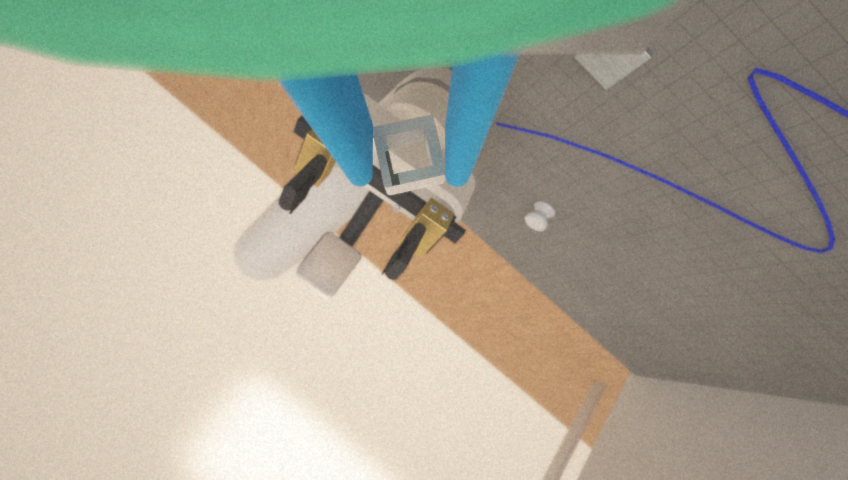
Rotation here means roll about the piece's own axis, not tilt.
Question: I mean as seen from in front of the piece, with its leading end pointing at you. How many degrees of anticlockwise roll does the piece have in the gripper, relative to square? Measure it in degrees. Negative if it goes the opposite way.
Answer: -13

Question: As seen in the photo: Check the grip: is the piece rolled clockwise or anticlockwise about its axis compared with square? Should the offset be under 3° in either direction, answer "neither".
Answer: Anticlockwise

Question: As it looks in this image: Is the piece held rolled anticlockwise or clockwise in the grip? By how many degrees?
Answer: 13° anticlockwise

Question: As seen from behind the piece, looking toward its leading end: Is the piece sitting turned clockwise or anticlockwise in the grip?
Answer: Anticlockwise
